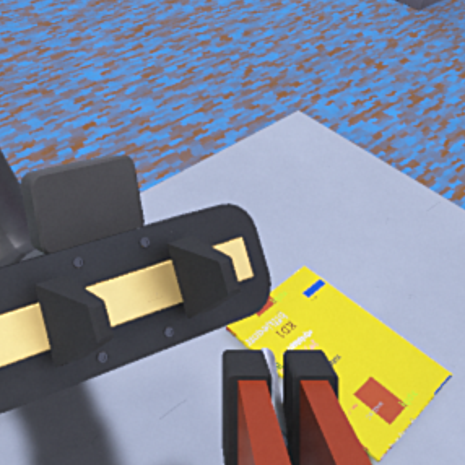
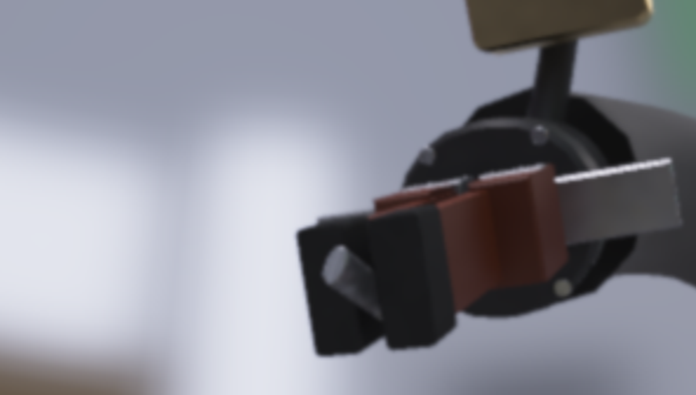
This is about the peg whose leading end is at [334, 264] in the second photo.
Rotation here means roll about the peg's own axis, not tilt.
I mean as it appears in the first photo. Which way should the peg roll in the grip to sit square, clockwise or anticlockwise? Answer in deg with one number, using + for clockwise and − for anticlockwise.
20
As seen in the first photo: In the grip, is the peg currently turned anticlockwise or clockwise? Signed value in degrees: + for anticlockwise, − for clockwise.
20
